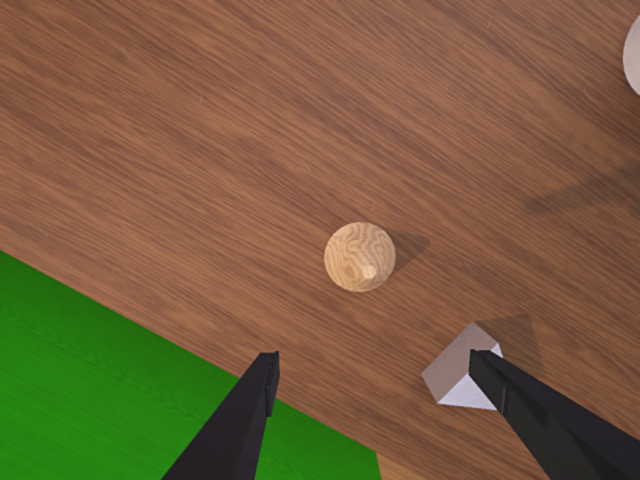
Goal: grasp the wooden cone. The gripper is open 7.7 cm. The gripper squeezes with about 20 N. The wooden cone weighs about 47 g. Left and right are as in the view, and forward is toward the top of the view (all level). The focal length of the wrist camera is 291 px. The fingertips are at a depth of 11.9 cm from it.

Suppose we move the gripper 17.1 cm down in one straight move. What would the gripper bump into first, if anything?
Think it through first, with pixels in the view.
Path of the gripper's tip: [374, 362] to [341, 263]
Height above the table: 17.0 cm to -0.2 cm
After 14.6 cm, a finger hits the wooden cone at [387, 263].
Answer: The wooden cone

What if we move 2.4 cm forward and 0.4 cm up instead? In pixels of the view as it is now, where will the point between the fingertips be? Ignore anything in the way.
[377, 310]

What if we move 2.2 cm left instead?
[320, 362]

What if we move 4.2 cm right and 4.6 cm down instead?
[433, 315]

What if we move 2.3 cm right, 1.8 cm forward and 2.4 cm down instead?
[413, 300]
